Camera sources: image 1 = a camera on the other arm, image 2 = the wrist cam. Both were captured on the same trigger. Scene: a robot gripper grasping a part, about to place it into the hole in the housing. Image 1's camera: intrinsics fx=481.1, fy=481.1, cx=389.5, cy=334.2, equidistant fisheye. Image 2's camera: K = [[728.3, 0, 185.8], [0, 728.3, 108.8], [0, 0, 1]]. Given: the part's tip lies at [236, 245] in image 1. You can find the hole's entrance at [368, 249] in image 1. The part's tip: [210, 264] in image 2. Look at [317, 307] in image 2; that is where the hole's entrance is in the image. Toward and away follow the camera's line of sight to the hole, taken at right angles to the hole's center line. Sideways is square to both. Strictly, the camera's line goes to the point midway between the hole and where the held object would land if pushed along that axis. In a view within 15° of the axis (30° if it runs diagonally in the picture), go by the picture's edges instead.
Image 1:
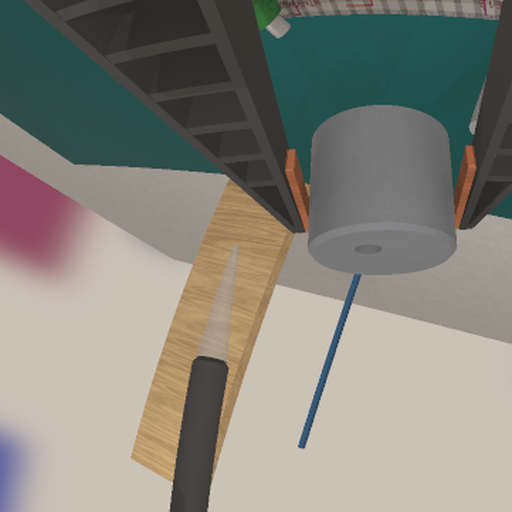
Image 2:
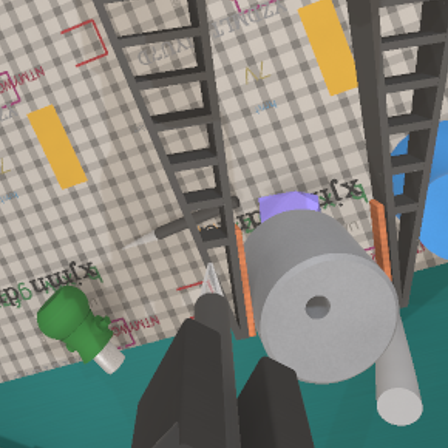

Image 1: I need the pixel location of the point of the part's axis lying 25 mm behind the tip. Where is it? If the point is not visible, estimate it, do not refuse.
[211, 357]
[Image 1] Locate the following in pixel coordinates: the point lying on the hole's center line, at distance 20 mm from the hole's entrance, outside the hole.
[369, 326]
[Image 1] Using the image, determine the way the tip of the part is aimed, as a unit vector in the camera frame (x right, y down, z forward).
[0.12, -0.96, 0.25]
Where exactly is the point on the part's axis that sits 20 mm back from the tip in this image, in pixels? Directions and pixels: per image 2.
[211, 297]
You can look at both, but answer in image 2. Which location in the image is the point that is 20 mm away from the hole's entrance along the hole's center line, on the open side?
[343, 347]
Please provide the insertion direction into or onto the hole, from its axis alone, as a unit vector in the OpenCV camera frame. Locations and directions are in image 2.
[-0.13, -0.23, 0.97]
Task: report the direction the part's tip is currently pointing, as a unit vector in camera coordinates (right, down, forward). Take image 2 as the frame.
[0.02, -0.15, 0.99]
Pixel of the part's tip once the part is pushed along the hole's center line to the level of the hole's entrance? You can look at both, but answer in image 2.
[207, 256]
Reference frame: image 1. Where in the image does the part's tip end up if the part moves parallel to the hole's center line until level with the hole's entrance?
[238, 223]
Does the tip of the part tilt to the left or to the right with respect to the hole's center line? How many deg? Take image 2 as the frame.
6.0° right
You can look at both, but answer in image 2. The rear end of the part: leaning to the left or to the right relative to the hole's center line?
left
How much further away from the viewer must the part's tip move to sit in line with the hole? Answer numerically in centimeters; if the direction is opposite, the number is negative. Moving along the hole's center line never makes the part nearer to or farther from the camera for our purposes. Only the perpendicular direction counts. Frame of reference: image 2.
2.85
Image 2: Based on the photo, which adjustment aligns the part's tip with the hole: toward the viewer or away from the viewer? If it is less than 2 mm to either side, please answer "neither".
away
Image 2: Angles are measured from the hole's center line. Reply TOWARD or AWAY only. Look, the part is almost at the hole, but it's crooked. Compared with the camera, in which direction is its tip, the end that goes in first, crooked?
AWAY
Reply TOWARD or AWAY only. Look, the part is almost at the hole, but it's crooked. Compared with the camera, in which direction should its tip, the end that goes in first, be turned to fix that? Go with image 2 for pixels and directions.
TOWARD
